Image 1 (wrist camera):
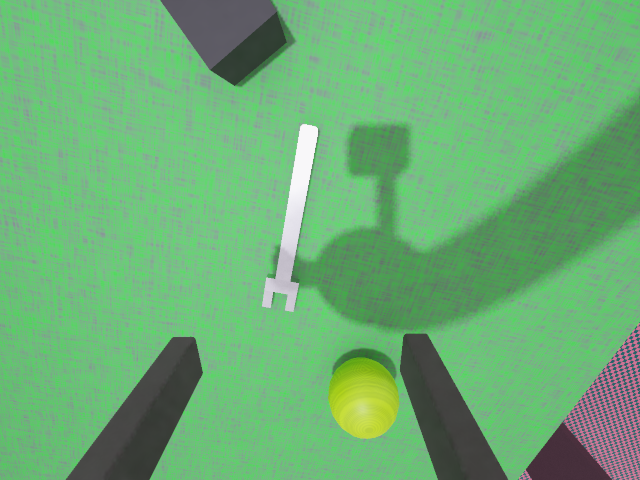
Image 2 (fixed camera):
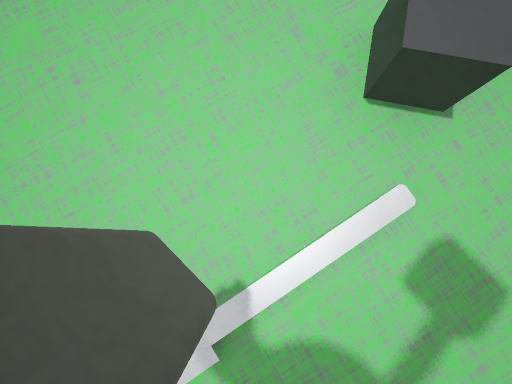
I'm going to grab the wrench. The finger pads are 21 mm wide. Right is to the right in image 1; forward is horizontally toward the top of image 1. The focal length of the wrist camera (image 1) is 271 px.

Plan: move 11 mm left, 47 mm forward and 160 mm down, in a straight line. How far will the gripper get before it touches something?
About 163 mm

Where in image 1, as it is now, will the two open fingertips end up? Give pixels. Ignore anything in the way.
(251, 187) and (345, 186)

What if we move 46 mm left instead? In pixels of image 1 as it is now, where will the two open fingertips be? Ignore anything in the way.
(94, 356) and (295, 353)

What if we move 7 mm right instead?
(215, 355) and (417, 353)

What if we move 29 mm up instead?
(164, 418) and (424, 415)

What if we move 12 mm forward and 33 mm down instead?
(221, 291) and (386, 289)
